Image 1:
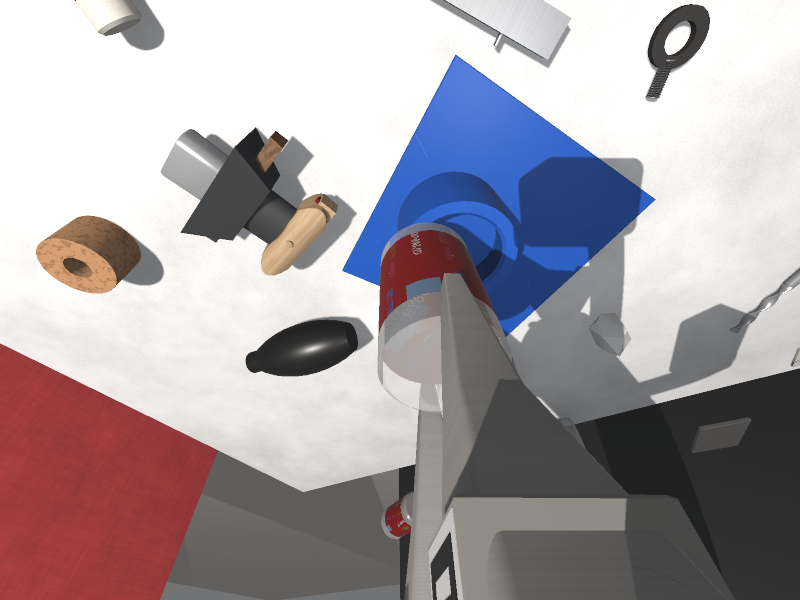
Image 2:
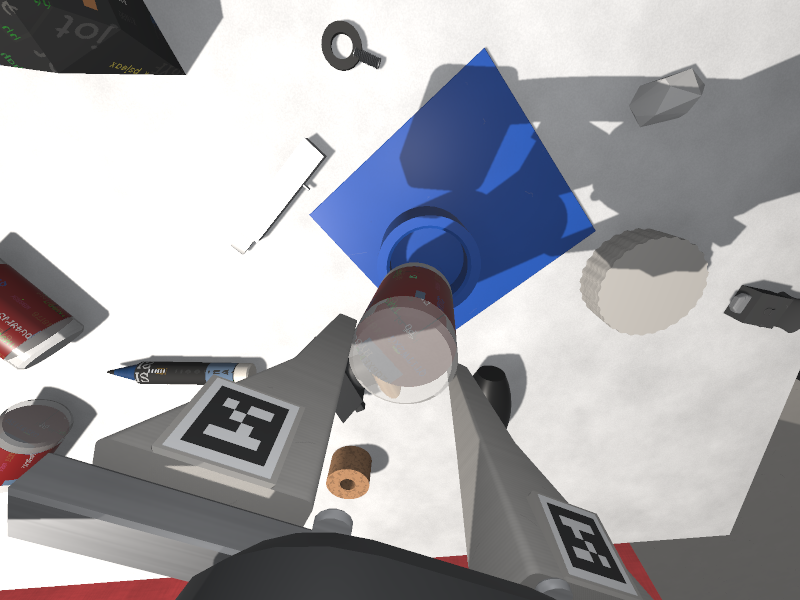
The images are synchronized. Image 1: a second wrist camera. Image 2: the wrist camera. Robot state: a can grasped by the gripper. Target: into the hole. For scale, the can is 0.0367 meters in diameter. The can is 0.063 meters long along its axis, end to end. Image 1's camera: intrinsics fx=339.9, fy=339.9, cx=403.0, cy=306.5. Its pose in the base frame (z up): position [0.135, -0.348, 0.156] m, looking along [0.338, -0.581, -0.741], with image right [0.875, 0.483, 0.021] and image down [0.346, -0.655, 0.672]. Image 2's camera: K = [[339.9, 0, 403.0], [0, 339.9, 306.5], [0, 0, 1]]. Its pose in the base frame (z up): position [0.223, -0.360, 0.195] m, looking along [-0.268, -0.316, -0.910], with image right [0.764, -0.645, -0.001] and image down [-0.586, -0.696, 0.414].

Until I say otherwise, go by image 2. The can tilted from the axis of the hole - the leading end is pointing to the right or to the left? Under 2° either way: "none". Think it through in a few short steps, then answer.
Leading end at (415, 297)
50 mm back along its center line: (405, 343)
If it were straight, that would be at (419, 350)
The difference has a component of 12.5 px to the left
At about 2.74 px/mm, that's 12.5 / 2.74 = 4.6 mm
Its back end leans asin(4.6 / 50) = 5° that way, so its leading end points to the right
=> right
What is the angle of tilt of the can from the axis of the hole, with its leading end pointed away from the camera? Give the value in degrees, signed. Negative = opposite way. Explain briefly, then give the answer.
Leading end at (415, 297)
50 mm back along its center line: (405, 343)
If it were straight, that would be at (419, 350)
The difference has a component of 8.7 px nearer to the camera
At about 2.37 px/mm, that's 8.7 / 2.37 = 3.7 mm
Its back end leans asin(3.7 / 50) = 4° that way, so its leading end points further from the camera
=> 4
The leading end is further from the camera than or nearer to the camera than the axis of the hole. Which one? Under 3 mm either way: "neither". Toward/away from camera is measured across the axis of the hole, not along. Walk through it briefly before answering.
Image 2: leading end at (415, 297), hole at (428, 268)
Image 1: leading end at (424, 262), hole at (457, 257)
Let g be the gap along the axis, d the offset away from image 2's camera, and s the offset to the right in image 2
s ≈ -8.7 mm
In image 2 it looks 12.6 mm out along the axis: 0.32 g + 0.95 d + 0.08 s = 12.6
In image 1 it looks -1.6 mm out along the axis: 0.58 g + 0.17 d + 0.8 s = -1.6
Solving: g = 5.7 mm, d = 12.1 mm
=> further
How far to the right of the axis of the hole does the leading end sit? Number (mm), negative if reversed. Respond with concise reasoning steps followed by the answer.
Leading end at (415, 297), hole at (428, 268)
Gap along the axis ≈ 5.6 mm
Pushed straight in, it lands at (414, 293)
Its miss has a component of 17.3 px to the left
Scale that way ≈ 1.98 px/mm
Offset = 17.3 / 1.98 = 8.7 mm
=> -8.7
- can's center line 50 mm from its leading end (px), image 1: (439, 341)
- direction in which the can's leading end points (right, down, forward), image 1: [-0.04, -0.58, 0.81]
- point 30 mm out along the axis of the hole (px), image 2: (433, 290)
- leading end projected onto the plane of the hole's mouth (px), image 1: (423, 254)
